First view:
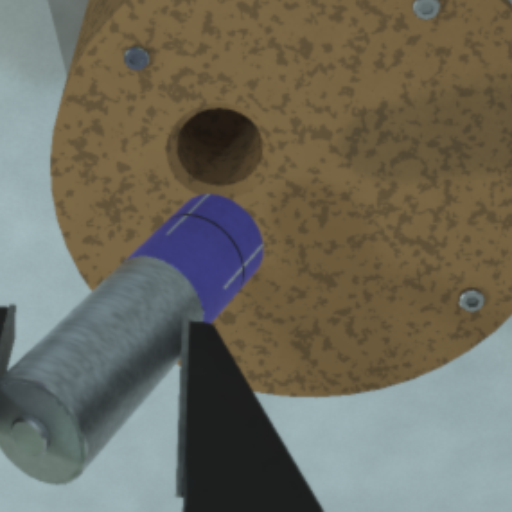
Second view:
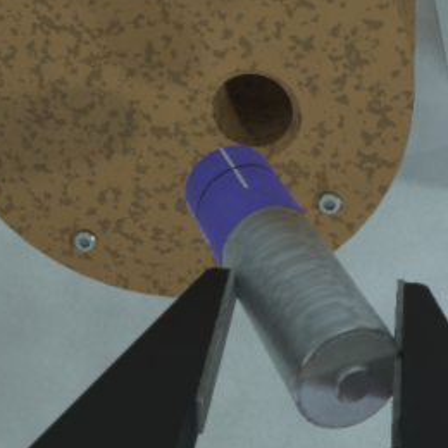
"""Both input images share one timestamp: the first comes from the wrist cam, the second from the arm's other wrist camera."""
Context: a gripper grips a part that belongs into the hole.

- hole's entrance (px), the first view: (219, 151)
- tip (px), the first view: (220, 237)
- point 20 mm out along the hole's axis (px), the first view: (220, 210)
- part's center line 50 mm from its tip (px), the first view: (33, 432)
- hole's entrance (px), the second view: (251, 115)
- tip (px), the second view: (228, 185)
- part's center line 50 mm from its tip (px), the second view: (351, 379)
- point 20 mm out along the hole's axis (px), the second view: (234, 170)
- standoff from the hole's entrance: 26.4 mm
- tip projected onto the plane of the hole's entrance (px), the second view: (251, 110)
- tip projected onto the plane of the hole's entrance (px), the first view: (219, 156)
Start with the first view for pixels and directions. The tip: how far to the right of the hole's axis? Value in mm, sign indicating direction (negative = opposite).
-0.1
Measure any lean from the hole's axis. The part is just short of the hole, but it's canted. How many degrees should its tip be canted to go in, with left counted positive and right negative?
+26.2°
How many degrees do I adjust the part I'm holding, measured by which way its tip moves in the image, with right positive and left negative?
-26.2°
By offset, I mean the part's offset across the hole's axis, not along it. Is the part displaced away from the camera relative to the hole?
Yes
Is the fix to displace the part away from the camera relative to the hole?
No
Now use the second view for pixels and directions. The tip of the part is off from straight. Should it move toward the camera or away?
toward
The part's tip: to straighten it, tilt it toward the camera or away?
Toward, by 8.5°.
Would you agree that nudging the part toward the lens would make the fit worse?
Yes
